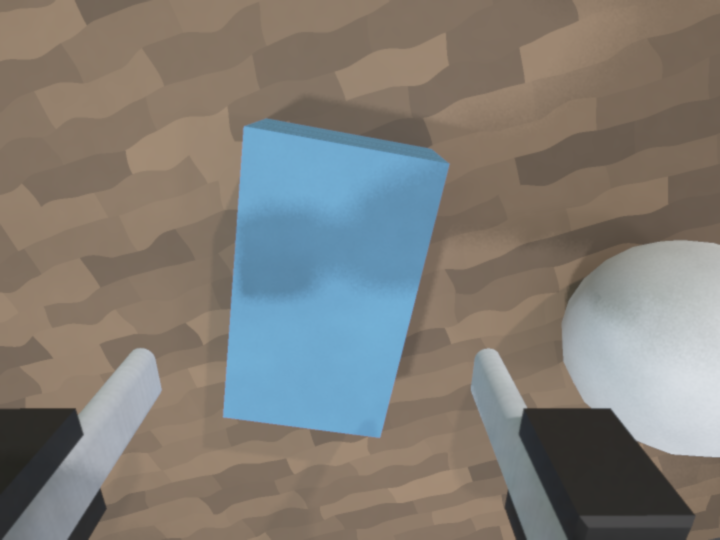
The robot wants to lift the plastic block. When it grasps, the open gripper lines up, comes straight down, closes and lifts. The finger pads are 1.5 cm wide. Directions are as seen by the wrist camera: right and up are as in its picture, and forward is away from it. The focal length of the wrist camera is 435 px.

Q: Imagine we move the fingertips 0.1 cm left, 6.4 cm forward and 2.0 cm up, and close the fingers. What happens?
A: It's held firmly, and lifts cleanly.

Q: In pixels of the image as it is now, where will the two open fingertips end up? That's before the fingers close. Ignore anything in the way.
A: (230, 283) and (428, 283)
